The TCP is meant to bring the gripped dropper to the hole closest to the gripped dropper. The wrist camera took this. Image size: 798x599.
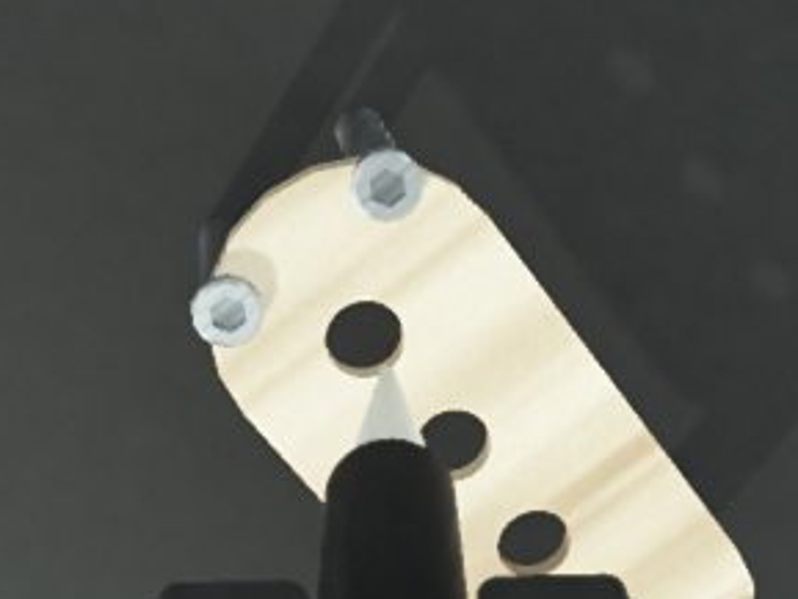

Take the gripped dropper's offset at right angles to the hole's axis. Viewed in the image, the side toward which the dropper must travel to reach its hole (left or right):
Left

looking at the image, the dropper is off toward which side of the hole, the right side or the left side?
the right side

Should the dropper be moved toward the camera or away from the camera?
away from the camera

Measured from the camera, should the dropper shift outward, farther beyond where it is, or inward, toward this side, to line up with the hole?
Outward

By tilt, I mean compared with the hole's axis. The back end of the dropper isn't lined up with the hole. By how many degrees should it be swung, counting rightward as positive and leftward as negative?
+6°

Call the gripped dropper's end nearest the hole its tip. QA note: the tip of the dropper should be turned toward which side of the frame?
Left
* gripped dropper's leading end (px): (387, 374)
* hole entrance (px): (365, 339)
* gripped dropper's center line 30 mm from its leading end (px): (391, 532)
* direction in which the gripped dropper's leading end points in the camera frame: [-0.02, -0.44, 0.90]

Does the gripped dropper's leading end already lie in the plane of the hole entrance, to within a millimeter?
no
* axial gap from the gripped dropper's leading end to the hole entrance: 17.3 mm
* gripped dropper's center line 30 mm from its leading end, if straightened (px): (439, 530)
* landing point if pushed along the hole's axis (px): (366, 311)
